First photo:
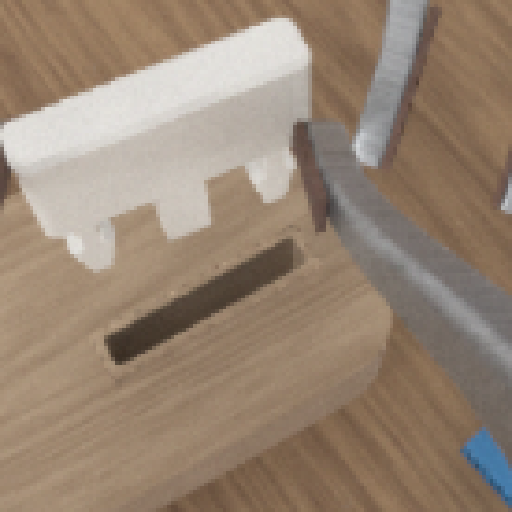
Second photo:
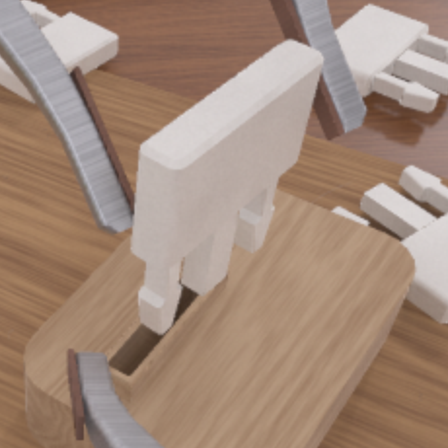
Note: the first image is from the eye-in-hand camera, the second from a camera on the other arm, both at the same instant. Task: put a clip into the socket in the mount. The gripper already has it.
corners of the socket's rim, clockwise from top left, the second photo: (196, 260), (219, 270), (129, 377), (105, 364)
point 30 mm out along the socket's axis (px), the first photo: (191, 235)
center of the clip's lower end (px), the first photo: (184, 219)
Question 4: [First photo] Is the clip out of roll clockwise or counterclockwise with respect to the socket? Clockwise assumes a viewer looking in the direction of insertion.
clockwise
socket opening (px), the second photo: (165, 315)
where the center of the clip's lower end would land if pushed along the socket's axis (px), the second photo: (192, 337)
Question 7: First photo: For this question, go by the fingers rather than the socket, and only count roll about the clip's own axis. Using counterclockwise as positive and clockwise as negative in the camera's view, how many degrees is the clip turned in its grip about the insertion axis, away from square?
+21°
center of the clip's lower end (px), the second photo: (203, 281)
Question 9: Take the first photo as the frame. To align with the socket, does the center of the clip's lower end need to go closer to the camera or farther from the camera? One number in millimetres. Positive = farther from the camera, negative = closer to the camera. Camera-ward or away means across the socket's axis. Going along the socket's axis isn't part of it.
-8.3
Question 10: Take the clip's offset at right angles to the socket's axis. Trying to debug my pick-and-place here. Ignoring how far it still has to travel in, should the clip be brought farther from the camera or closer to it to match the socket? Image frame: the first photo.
Closer
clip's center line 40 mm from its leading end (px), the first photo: (156, 100)
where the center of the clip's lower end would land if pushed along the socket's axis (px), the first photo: (193, 257)
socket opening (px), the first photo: (205, 300)
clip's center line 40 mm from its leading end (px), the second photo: (234, 109)
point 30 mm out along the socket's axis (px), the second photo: (179, 210)
